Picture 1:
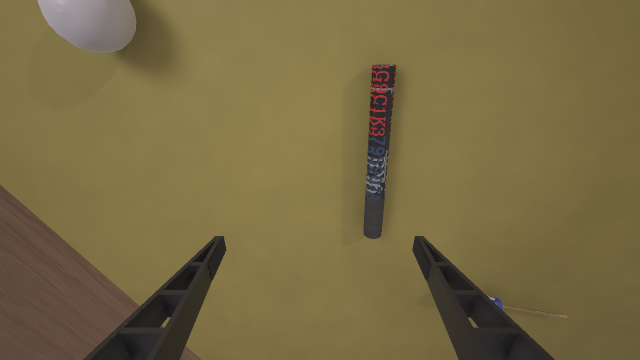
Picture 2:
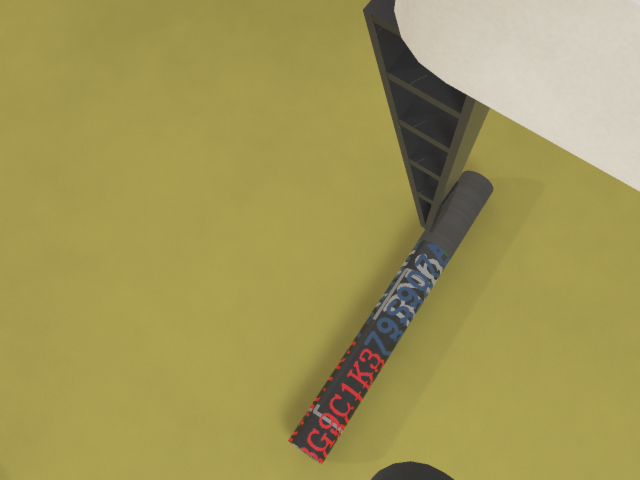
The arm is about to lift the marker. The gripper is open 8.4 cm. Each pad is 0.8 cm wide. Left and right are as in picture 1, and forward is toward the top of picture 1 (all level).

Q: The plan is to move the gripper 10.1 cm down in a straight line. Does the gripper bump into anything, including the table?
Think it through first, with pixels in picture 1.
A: Path of the gripper's tip: (319, 243) to (319, 157)
Height above the table: 11.0 cm to 0.9 cm
After 9.5 cm, a finger hits the marker at (379, 165).
Answer: Yes.
